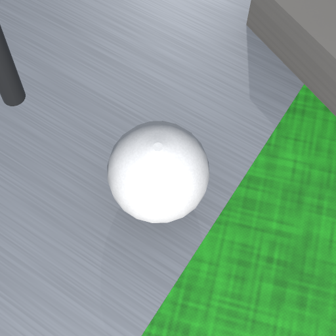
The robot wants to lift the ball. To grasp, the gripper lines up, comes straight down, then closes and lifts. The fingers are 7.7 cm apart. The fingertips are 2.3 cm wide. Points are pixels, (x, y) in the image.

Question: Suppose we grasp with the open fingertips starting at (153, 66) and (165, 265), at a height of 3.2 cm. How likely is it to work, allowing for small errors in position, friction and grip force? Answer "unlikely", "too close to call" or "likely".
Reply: unlikely
